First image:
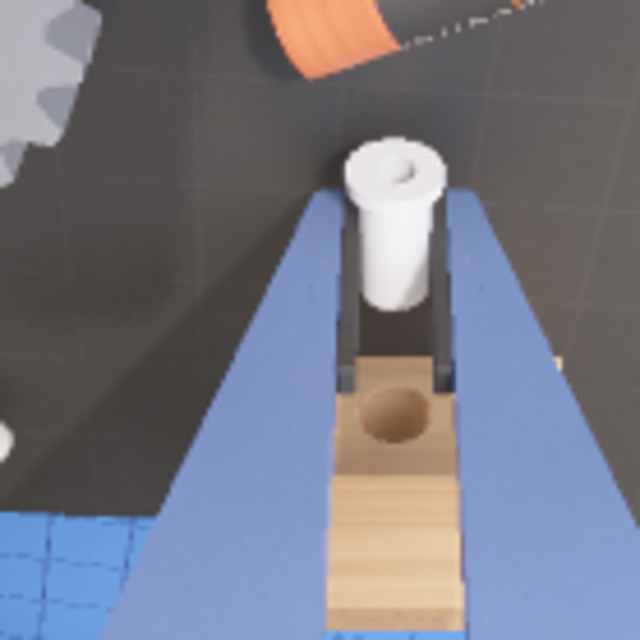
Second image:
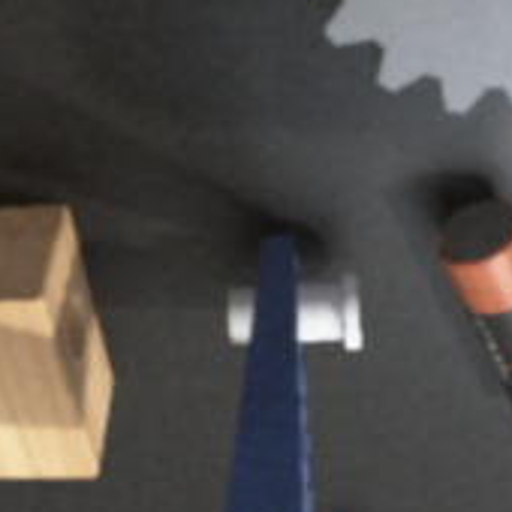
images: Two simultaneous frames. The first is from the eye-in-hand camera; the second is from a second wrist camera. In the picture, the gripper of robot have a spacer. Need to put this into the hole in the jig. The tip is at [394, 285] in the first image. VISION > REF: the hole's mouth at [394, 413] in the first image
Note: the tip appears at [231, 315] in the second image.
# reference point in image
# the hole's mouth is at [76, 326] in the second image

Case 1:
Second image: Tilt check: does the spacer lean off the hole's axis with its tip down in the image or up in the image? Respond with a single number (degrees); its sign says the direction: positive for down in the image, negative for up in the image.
0

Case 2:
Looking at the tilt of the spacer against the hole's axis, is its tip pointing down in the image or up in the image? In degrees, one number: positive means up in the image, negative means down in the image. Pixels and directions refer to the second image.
0

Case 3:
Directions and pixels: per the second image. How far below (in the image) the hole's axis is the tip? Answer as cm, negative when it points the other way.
-0.1
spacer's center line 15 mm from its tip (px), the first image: [394, 199]
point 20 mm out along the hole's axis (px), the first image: [394, 316]
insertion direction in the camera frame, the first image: [0.00, 0.78, 0.63]
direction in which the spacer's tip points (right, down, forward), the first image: [0.00, 0.78, 0.63]
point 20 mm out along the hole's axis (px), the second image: [199, 320]
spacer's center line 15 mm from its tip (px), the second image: [326, 311]
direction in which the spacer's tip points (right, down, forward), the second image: [-1.00, 0.05, 0.04]
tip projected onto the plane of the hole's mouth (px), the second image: [77, 322]
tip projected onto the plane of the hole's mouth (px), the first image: [394, 408]

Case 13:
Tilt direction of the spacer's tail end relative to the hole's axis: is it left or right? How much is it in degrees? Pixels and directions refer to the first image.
0°
